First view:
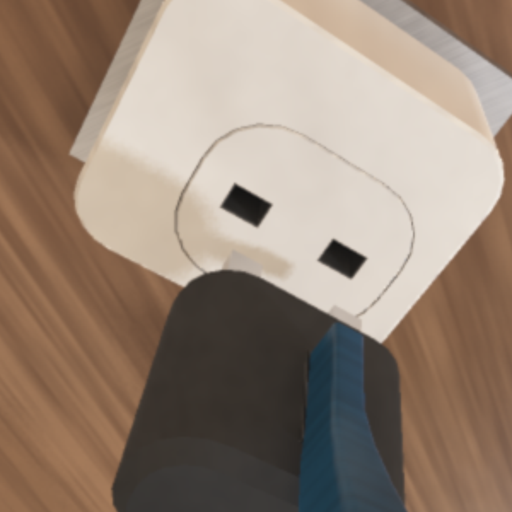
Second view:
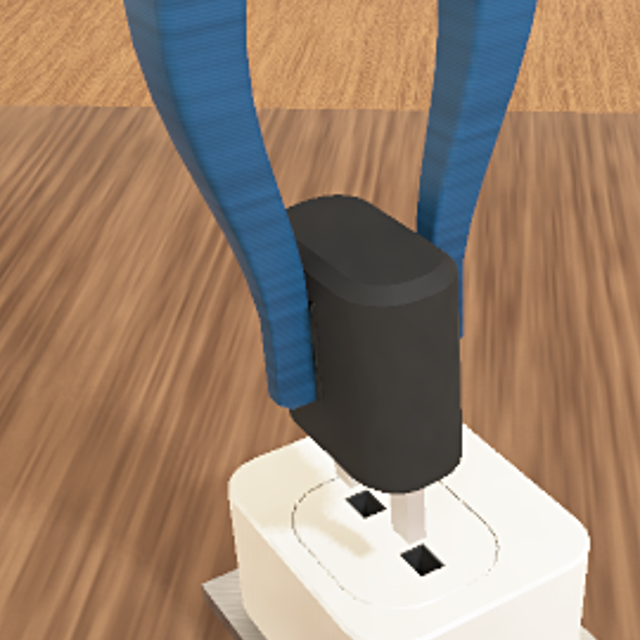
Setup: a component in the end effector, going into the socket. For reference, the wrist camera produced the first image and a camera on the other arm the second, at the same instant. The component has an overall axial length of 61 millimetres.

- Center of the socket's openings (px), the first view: [295, 233]
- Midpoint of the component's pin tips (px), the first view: [293, 291]
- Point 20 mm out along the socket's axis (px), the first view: [291, 287]
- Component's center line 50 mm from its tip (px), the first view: [269, 481]
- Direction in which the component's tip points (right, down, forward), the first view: [0.01, -0.63, 0.77]
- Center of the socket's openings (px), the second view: [393, 531]
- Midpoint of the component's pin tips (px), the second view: [379, 506]
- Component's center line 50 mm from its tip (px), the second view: [362, 293]
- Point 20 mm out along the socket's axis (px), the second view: [391, 457]
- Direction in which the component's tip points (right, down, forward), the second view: [0.05, 0.79, 0.61]
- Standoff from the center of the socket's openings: 12 mm
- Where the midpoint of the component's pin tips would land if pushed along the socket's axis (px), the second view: [380, 548]
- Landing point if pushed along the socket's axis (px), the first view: [296, 259]
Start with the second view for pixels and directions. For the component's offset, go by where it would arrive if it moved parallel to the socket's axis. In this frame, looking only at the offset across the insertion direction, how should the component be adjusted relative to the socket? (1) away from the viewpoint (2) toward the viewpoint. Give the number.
1
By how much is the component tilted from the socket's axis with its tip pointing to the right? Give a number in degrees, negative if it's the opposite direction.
2
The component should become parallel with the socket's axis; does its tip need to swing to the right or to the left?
Left
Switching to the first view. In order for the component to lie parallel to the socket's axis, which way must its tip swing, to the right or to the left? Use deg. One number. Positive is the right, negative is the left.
-2
